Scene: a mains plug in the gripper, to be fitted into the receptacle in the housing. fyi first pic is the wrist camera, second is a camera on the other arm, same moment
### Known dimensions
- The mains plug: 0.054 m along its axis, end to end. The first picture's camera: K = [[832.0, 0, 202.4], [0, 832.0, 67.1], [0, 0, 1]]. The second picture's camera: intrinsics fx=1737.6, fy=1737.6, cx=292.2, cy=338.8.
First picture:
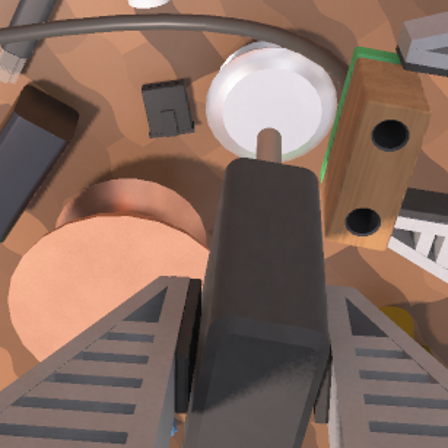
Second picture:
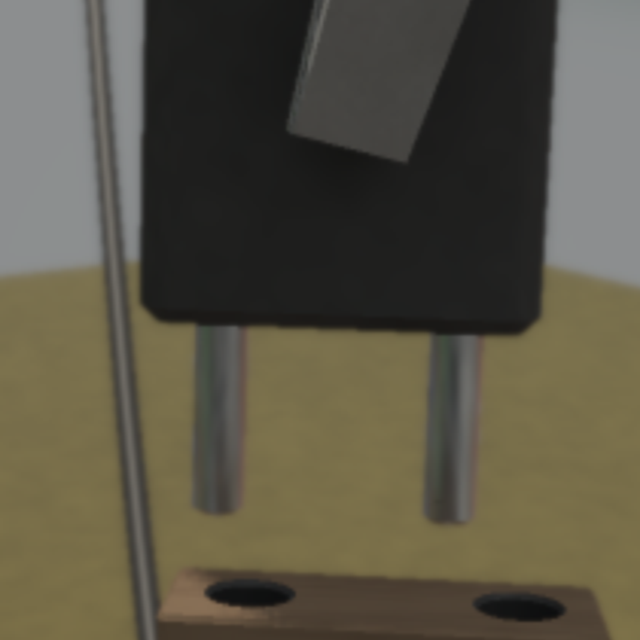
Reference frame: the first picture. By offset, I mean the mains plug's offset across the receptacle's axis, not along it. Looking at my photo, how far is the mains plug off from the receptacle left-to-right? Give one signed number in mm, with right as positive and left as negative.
-20.8 mm
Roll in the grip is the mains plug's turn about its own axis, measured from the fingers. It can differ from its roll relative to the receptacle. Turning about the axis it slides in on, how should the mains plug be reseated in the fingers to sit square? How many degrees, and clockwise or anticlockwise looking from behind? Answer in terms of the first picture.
8 degrees anticlockwise
